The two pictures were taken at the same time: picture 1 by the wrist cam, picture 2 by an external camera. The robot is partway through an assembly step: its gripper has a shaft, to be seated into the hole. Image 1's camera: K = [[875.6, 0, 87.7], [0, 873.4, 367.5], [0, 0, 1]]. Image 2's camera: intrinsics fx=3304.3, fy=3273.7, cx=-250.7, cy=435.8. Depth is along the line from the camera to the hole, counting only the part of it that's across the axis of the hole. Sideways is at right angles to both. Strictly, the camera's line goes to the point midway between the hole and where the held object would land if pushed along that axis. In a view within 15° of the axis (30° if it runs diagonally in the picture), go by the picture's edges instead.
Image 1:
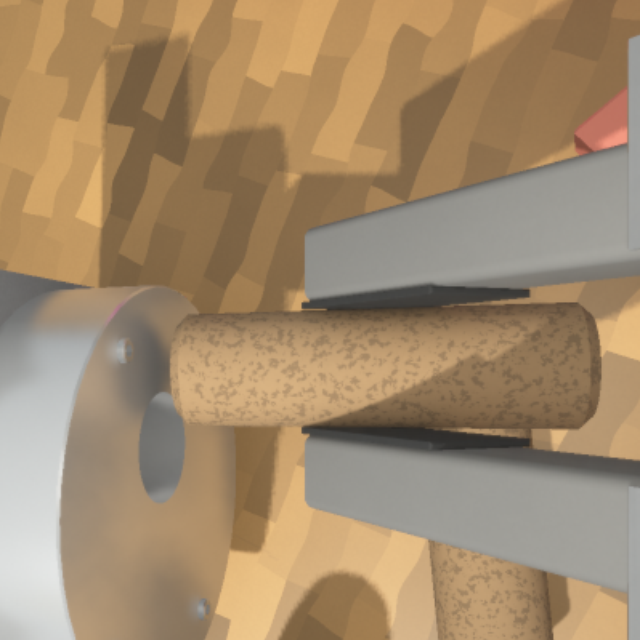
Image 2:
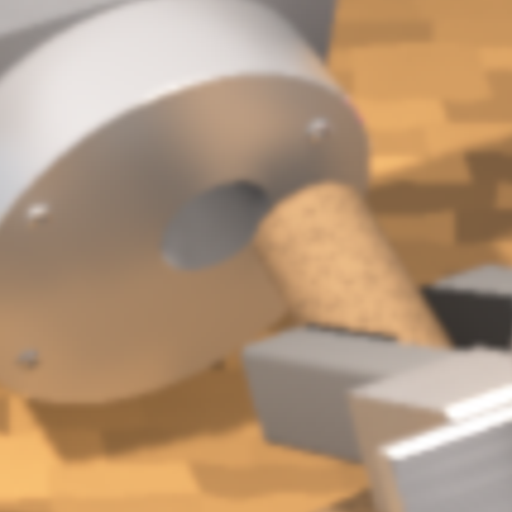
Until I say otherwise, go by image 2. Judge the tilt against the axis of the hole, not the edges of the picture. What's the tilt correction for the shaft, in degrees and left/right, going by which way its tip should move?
4° left
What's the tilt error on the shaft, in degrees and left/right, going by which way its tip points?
4° right
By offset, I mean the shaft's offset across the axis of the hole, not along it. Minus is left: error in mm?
14.3 mm
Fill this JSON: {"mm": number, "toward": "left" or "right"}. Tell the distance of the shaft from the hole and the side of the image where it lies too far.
{"mm": 14.3, "toward": "right"}
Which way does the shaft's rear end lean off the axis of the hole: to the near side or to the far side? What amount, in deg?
far side, 10 degrees
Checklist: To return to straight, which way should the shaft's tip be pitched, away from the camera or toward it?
The tip should be pitched 10° away from the camera.
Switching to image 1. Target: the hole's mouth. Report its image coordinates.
[163, 447]
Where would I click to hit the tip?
[180, 370]
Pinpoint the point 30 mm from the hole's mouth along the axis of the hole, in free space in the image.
[310, 454]
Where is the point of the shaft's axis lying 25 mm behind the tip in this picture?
[309, 368]
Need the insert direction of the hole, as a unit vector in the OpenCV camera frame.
[-0.87, 0.00, 0.49]
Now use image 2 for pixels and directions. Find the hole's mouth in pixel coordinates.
[215, 226]
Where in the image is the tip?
[301, 213]
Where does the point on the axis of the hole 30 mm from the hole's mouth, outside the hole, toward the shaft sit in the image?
[291, 335]
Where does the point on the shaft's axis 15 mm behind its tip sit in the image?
[338, 276]
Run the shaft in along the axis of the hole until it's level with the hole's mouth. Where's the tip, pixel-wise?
[291, 199]
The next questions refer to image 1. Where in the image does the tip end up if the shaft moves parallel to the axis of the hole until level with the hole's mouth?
[161, 370]
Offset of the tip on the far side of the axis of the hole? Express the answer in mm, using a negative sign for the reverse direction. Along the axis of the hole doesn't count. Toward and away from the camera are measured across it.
-1.5
